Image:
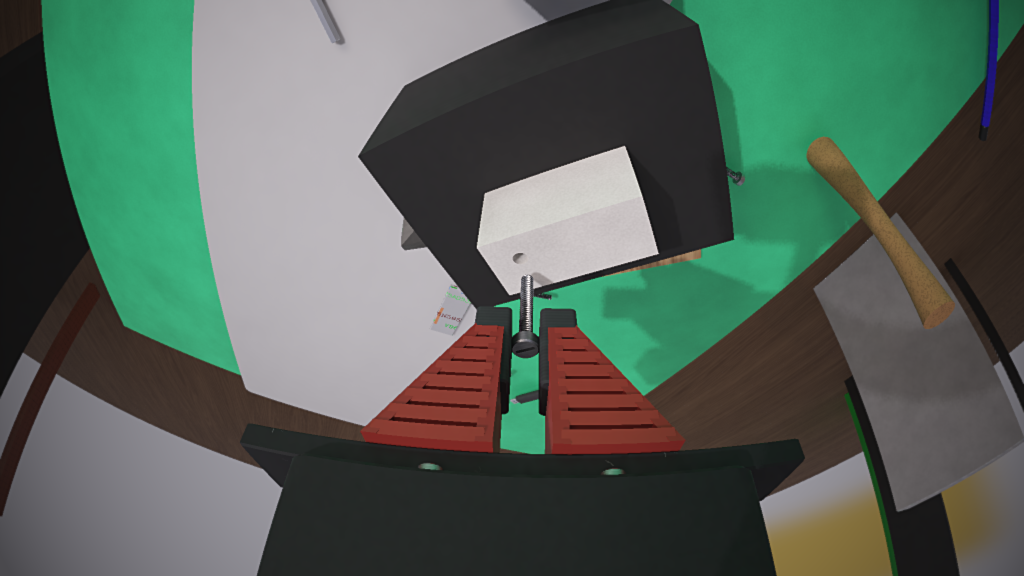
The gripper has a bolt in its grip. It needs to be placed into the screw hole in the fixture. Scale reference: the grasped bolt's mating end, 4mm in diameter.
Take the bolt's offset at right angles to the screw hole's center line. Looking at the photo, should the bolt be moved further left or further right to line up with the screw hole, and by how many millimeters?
Further left, 2 mm

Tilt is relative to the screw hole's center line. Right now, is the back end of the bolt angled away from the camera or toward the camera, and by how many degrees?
Toward the camera, 8 degrees

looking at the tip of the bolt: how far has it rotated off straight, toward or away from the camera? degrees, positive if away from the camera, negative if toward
+8°

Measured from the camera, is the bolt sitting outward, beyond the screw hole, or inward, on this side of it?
Outward

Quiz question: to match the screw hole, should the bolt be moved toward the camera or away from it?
Toward it

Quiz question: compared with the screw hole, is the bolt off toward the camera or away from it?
Away from it
